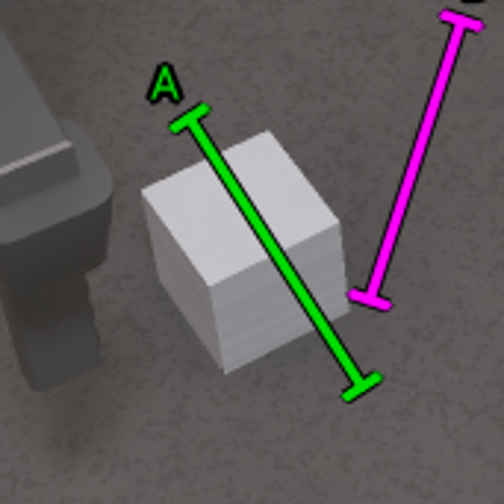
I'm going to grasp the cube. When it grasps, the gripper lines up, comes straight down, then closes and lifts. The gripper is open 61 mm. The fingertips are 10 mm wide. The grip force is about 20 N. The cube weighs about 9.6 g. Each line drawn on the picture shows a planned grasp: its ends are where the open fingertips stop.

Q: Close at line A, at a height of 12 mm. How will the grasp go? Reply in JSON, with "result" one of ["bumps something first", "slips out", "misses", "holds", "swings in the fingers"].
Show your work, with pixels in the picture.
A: Open fingertips: (189, 118) and (361, 386)
Way in: clear.
The fingers overlap it by 10 mm from their tips.
Width at the pads: 21 mm
Once gripped, the pads press on it head-on.
Weight: about 9.6 g
Center of mass: (246, 251), 4 mm horizontally from the middle of where it's gripped
The pads can hold that.
Answer: {"result": "holds"}
